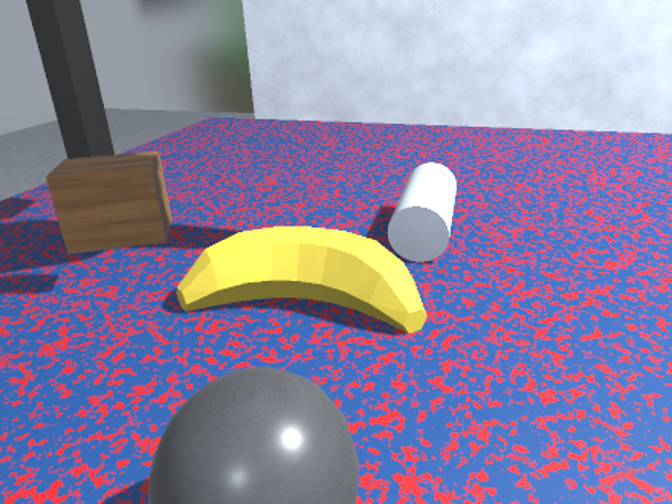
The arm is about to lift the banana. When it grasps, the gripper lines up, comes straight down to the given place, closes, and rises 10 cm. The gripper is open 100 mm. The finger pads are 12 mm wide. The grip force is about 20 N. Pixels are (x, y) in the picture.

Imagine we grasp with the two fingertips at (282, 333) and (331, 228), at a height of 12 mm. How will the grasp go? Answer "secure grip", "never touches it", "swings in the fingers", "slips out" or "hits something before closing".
secure grip
